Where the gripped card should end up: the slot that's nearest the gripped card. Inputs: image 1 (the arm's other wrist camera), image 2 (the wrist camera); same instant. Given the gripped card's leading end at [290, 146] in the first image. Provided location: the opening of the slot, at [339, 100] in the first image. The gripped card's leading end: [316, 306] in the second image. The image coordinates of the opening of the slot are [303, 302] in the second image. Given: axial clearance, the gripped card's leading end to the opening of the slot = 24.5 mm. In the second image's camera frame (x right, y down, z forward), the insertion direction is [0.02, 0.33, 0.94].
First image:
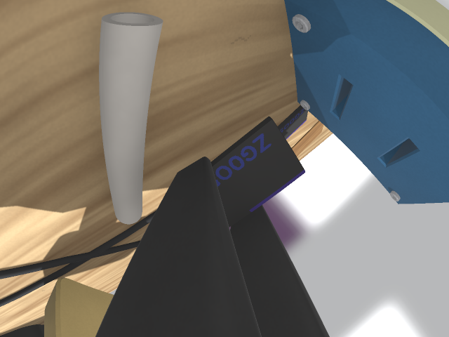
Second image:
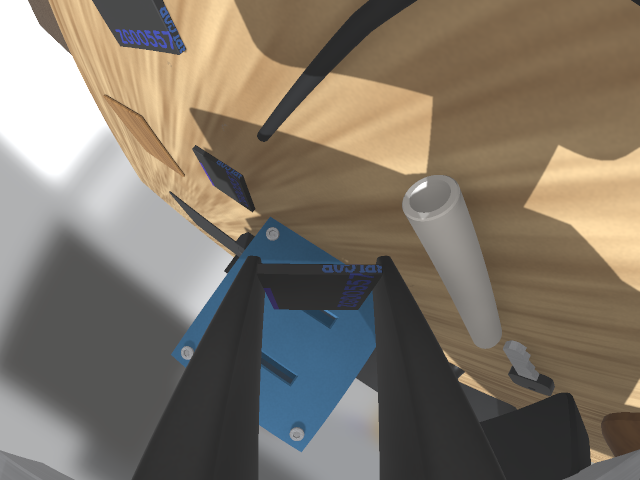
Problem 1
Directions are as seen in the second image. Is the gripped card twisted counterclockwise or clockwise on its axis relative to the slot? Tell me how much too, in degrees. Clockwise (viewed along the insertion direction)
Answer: Counterclockwise, 34°
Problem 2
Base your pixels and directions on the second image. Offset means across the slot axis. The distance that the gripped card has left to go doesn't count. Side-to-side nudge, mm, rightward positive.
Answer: -5.3 mm
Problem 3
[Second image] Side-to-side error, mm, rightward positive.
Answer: 5.3 mm
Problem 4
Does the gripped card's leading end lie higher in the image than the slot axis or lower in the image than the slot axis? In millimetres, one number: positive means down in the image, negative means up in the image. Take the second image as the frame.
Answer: 4.0
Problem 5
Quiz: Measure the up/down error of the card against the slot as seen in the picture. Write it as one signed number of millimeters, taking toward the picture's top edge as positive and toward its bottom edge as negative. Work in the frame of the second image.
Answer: -4.0 mm
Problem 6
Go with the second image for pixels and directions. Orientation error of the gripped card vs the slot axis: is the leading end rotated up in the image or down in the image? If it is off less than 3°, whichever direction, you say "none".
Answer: Down
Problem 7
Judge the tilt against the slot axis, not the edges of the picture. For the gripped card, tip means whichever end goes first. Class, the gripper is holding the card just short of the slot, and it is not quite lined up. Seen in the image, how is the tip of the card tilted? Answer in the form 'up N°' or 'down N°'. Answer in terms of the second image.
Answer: down 7°
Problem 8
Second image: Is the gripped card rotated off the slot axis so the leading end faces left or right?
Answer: Left
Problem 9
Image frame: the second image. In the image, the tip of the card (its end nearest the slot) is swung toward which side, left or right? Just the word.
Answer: left
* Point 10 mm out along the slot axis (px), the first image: [320, 120]
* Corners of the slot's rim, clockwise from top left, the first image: [340, 76], [351, 84], [338, 118], [331, 112]
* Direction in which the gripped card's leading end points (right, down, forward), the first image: [0.77, -0.60, -0.20]
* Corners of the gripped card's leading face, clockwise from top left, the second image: [274, 302], [357, 303], [358, 310], [274, 309]
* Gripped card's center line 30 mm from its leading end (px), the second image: [319, 272]
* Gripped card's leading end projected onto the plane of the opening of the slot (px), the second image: [317, 313]
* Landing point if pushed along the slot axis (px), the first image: [343, 92]
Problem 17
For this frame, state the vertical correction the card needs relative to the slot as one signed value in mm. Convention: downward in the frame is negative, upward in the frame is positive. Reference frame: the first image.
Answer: -1.0 mm
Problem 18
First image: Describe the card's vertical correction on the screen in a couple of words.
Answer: Move it down
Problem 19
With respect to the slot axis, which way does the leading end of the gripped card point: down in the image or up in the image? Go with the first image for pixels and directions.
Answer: Down
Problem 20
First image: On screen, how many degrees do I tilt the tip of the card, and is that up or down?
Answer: 7°, up
